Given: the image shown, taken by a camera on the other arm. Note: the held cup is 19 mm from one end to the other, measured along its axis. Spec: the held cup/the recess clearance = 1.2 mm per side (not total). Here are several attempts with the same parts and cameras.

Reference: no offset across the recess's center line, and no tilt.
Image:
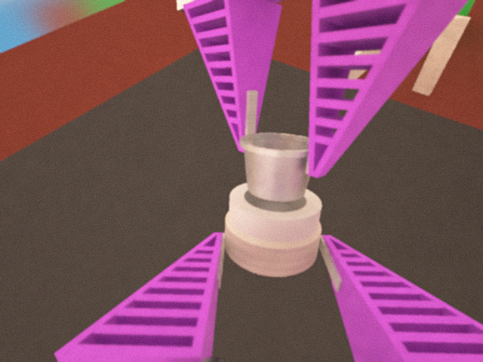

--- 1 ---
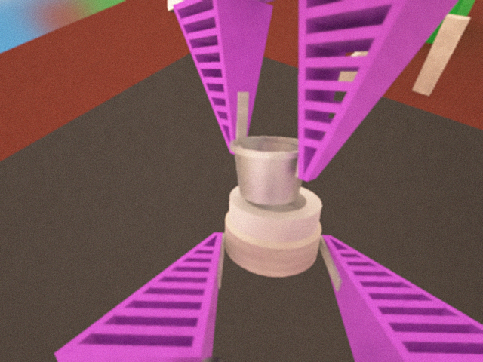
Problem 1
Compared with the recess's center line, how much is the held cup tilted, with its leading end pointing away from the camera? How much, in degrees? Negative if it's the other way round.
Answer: -1
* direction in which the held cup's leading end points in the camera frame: [-0.02, 0.94, 0.33]

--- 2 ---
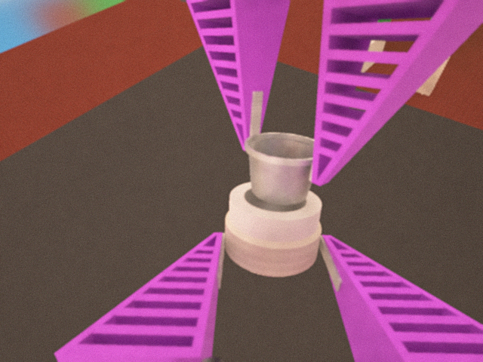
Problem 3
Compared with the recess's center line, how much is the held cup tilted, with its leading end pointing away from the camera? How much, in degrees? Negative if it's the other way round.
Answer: 6
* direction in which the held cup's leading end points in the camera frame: [-0.05, 0.89, 0.46]

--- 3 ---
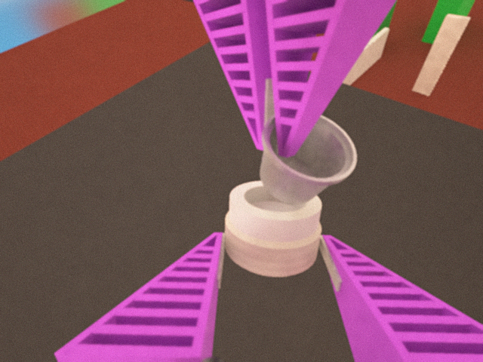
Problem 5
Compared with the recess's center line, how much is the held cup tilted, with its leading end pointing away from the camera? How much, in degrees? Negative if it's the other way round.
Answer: 31
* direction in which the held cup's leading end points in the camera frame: [-0.19, 0.57, 0.80]

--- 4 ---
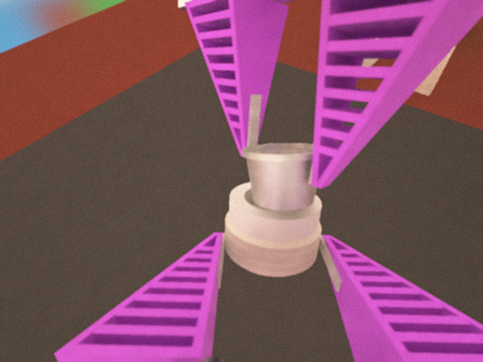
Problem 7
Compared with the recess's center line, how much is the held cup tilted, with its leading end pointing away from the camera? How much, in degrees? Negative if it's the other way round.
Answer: -5
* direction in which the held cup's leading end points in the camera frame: [0.03, 0.97, 0.26]

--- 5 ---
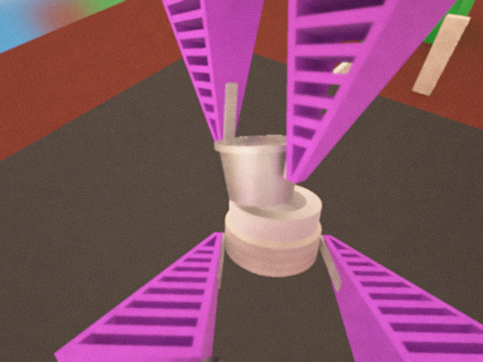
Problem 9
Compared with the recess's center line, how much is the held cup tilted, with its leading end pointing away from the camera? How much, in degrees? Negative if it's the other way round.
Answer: -5
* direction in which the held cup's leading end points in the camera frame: [0.05, 0.96, 0.27]

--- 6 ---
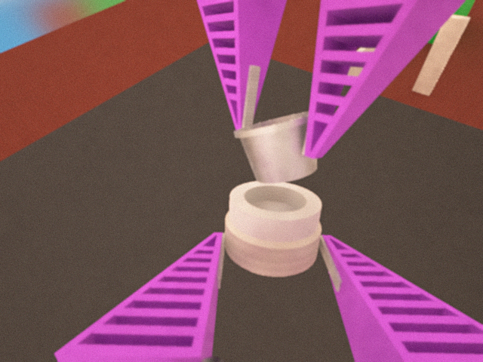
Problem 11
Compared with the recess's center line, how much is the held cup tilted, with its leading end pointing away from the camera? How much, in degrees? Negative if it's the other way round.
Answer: -3
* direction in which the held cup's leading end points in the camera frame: [0.24, 0.94, 0.26]

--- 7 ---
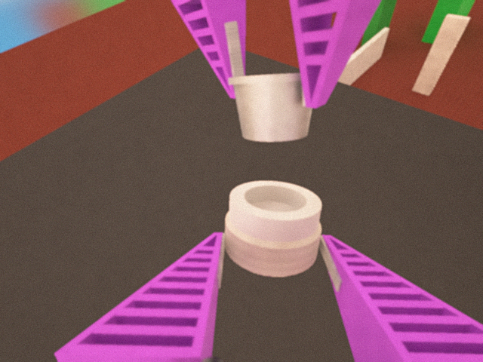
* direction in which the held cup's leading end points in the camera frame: [0.05, 0.93, 0.36]
